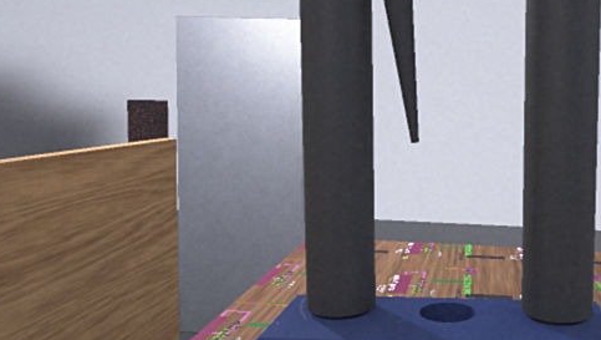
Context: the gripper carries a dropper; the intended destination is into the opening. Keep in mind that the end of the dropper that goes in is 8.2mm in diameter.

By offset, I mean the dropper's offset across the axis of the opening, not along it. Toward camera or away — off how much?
1.7 mm away from the camera.
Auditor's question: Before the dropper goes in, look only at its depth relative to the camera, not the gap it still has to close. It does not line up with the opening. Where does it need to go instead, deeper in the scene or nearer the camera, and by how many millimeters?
Nearer the camera, 1.7 mm
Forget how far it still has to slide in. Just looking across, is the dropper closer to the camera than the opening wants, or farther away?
farther away
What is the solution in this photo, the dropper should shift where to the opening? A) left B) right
B
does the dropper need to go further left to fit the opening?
no
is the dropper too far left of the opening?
yes
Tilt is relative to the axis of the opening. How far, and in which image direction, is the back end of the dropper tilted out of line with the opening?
6° to the left
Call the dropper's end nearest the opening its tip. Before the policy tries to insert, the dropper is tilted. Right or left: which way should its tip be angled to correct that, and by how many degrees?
Left, 6 degrees
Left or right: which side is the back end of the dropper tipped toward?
Left
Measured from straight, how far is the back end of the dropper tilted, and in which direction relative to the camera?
4°, toward the camera
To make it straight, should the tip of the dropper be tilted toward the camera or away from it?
The tip should be tilted 4° toward the camera.
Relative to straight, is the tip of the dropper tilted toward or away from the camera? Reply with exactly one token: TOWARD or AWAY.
AWAY
